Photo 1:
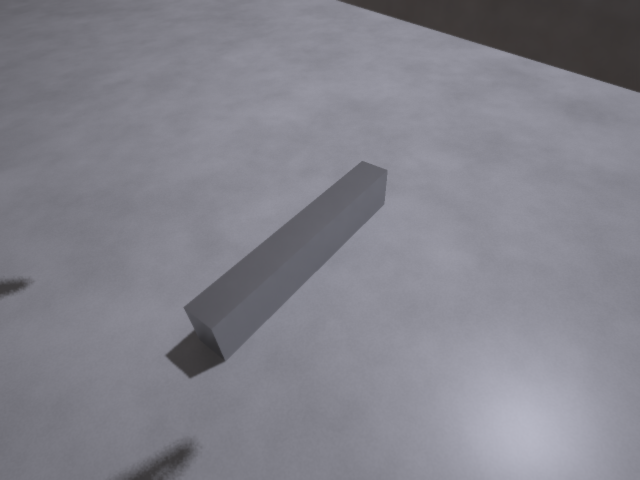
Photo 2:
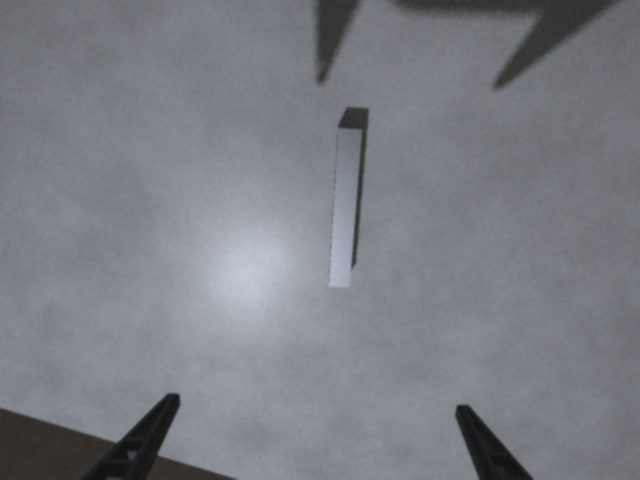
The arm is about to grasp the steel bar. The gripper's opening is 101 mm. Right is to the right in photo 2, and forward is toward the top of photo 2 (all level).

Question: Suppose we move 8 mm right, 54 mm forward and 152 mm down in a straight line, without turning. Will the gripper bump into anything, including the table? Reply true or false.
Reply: false
